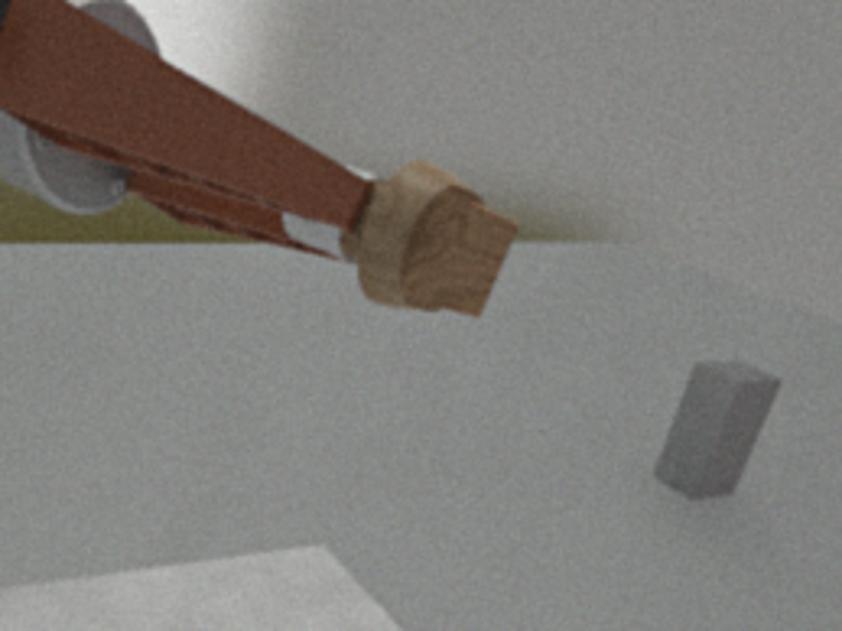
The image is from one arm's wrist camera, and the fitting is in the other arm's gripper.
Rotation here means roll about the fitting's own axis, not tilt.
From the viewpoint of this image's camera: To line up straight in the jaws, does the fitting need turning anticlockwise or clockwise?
clockwise
